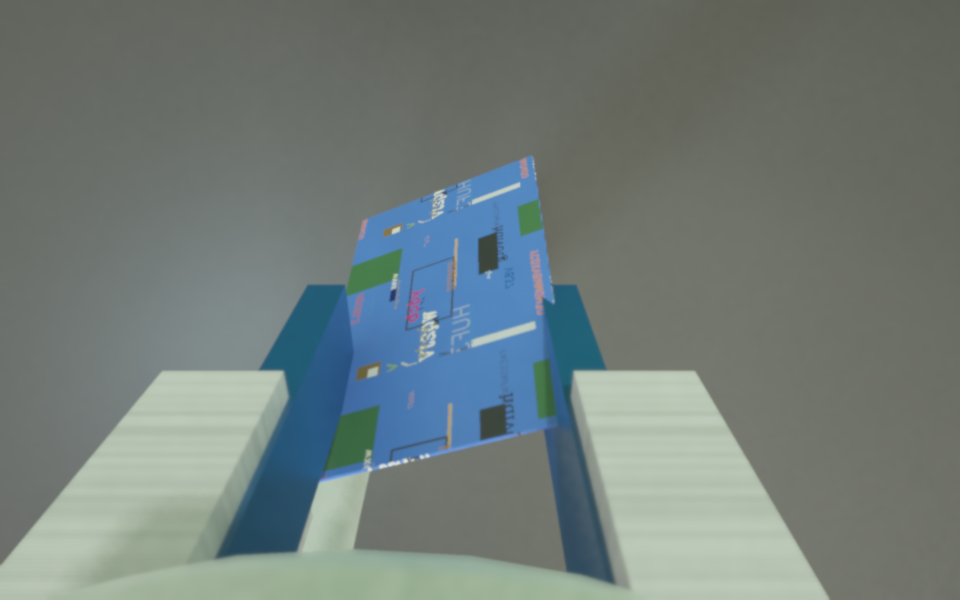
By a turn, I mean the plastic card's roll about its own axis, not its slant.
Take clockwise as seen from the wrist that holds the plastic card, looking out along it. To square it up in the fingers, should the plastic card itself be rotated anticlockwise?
No

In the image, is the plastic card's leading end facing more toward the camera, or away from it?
Away
